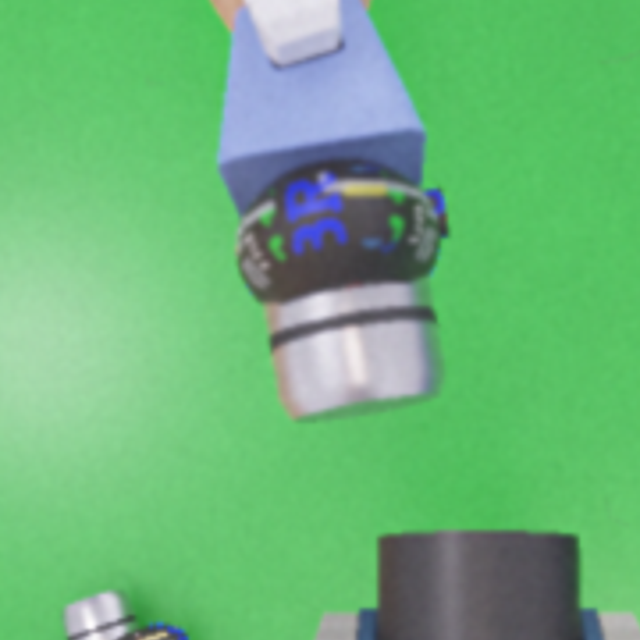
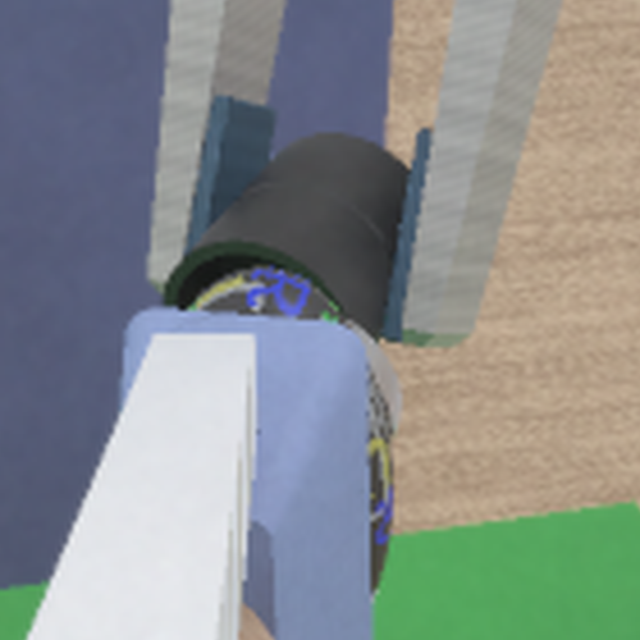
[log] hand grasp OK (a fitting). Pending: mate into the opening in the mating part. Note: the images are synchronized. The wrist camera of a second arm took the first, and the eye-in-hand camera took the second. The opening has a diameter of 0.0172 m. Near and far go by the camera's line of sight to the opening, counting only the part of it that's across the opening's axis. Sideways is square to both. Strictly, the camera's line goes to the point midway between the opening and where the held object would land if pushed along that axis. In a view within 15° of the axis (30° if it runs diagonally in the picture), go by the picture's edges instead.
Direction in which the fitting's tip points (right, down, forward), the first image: [0.18, 0.97, -0.15]
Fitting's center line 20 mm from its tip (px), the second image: [257, 509]
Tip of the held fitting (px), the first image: [366, 408]
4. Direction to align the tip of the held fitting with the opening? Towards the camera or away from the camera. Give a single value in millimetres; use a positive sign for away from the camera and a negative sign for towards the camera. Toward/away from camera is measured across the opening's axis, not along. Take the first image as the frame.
5
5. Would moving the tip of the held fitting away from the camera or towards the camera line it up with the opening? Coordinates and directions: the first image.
Away
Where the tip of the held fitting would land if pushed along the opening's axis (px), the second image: [363, 312]
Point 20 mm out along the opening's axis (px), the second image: [163, 451]
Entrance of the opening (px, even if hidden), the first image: [478, 537]
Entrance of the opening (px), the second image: [256, 333]
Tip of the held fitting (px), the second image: [312, 382]
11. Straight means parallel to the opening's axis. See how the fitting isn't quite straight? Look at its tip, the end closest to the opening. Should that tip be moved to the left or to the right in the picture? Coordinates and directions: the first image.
Left
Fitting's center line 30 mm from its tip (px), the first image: [315, 114]
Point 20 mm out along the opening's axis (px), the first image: [476, 338]
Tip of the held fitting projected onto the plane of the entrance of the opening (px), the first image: [365, 534]
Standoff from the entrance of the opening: 12 mm
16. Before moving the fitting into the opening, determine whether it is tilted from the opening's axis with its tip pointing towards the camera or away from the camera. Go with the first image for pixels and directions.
Away
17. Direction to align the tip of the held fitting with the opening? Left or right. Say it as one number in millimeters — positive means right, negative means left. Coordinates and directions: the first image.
11
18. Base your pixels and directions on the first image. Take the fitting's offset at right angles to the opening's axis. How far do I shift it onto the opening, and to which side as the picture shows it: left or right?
11 mm to the right
